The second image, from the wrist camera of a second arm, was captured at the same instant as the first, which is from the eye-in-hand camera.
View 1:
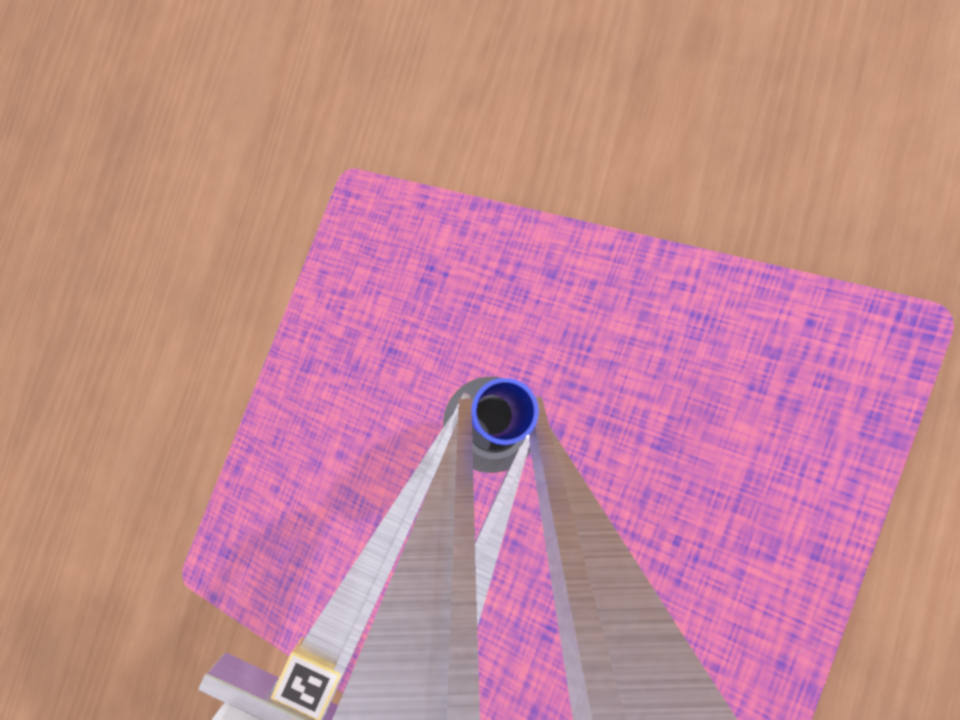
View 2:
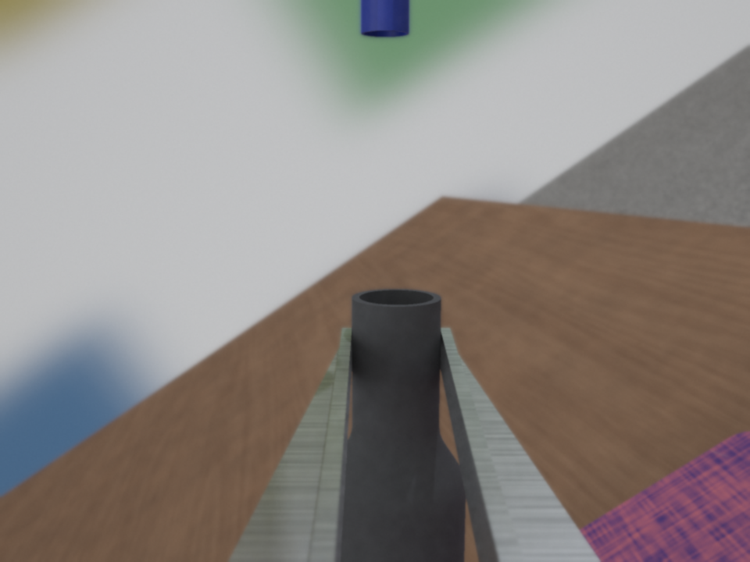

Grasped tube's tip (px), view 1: (492, 415)
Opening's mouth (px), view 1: (494, 424)
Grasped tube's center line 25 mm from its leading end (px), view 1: (495, 414)
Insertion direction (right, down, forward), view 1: [-0.01, 0.07, 1.00]
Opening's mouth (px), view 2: (396, 297)
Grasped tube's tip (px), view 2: (385, 34)
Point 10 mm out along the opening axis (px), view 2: (396, 254)
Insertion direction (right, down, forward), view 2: [0.00, 0.98, 0.18]
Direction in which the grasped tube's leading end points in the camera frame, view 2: [0.00, 0.98, 0.18]
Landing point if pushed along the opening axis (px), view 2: (384, 295)
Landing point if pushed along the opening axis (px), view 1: (487, 416)
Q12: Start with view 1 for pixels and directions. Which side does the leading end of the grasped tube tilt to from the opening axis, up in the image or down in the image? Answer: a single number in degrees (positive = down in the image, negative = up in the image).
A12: 0
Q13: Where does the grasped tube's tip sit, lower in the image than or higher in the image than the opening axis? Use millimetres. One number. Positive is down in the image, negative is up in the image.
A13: -2
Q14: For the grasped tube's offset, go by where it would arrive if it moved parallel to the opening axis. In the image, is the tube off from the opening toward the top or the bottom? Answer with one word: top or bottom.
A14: top
